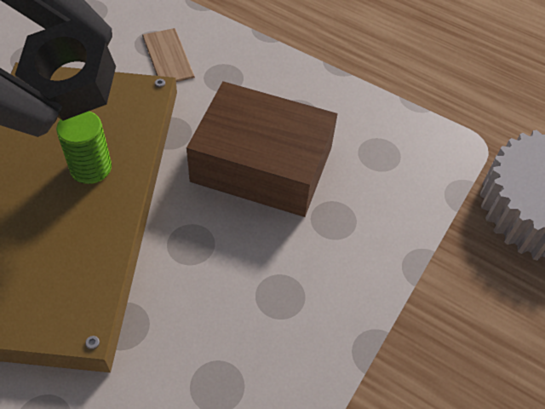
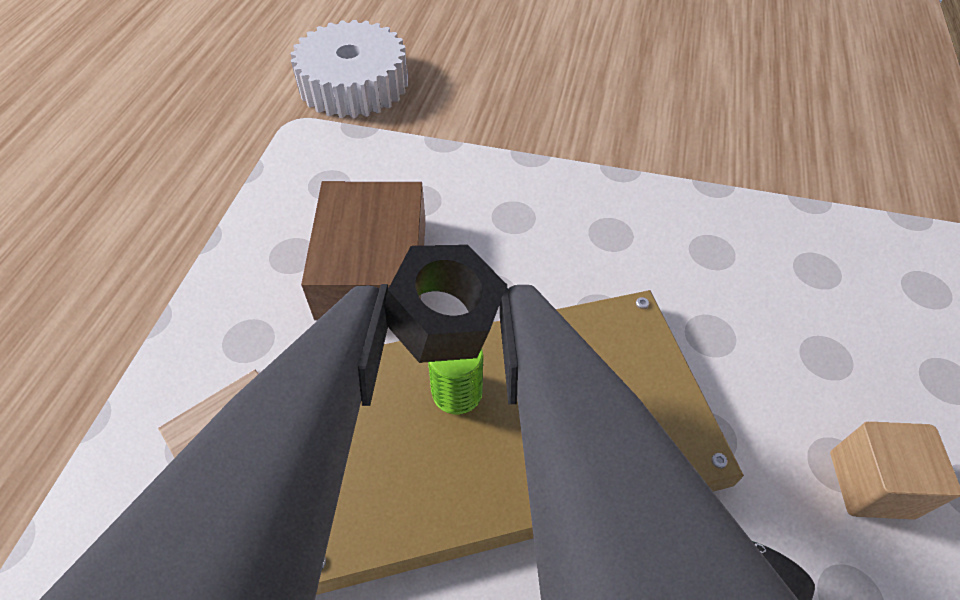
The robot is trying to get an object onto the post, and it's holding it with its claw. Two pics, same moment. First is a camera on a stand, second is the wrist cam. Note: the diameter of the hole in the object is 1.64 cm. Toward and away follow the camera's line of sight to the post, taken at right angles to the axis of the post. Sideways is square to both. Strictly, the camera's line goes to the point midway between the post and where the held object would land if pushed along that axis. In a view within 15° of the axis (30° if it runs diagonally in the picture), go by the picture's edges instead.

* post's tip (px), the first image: (78, 125)
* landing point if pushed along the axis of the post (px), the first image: (83, 118)
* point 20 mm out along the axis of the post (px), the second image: (453, 312)
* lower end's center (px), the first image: (73, 82)
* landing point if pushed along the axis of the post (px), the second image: (441, 352)
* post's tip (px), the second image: (455, 352)
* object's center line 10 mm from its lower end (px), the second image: (446, 295)
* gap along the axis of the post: 17 mm
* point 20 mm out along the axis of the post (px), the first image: (66, 84)
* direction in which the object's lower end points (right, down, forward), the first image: [0.03, 0.39, 0.92]
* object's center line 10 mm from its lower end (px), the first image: (64, 64)
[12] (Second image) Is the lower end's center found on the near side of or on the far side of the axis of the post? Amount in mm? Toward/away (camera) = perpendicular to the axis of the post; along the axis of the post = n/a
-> 0 mm
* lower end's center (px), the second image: (439, 317)
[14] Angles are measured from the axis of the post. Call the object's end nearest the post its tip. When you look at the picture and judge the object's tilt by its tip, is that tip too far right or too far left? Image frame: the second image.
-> The tip is too far left.
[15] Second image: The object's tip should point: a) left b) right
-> b
